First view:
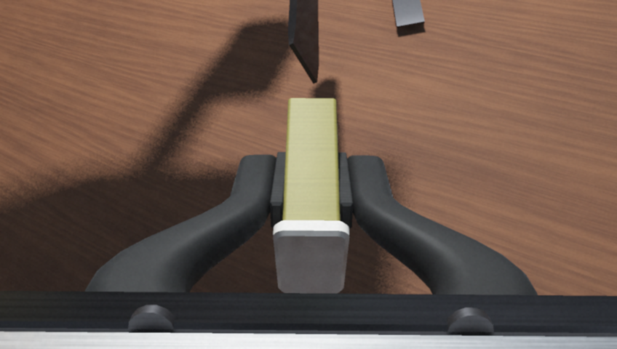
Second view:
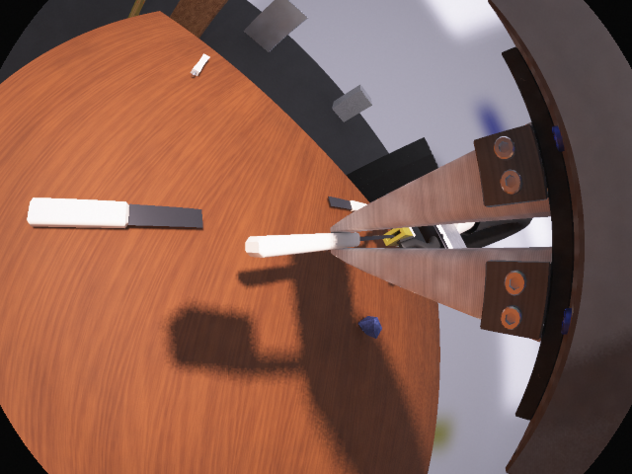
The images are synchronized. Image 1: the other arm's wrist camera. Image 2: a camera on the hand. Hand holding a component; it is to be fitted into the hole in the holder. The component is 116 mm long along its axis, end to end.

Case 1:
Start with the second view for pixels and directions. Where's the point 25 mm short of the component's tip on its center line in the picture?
(371, 237)

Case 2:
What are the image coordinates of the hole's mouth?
(393, 235)

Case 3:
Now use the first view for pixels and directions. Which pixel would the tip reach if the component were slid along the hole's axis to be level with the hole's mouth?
(302, 129)

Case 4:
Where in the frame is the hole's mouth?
(311, 131)

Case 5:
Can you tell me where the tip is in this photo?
(303, 64)

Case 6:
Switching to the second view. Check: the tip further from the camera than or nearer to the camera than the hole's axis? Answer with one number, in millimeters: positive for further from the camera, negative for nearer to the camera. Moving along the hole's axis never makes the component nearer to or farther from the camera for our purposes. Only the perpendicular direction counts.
-1.9

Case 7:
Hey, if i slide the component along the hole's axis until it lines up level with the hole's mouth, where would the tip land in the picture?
(395, 237)

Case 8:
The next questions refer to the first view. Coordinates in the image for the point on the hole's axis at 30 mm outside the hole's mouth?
(312, 45)

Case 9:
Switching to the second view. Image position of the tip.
(387, 236)

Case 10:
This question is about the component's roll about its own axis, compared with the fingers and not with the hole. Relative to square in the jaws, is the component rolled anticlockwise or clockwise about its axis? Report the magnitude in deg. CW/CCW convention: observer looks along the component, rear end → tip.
0°

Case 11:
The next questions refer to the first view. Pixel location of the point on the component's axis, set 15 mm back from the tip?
(304, 32)

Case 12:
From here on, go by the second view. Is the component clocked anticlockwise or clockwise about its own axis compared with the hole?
Clockwise

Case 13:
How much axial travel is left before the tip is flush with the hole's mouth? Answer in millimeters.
21.8 mm

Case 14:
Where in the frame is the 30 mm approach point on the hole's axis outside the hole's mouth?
(381, 234)

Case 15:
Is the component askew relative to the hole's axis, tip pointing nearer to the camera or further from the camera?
Nearer

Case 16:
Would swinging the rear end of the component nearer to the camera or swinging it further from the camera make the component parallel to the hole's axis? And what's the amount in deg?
6° nearer
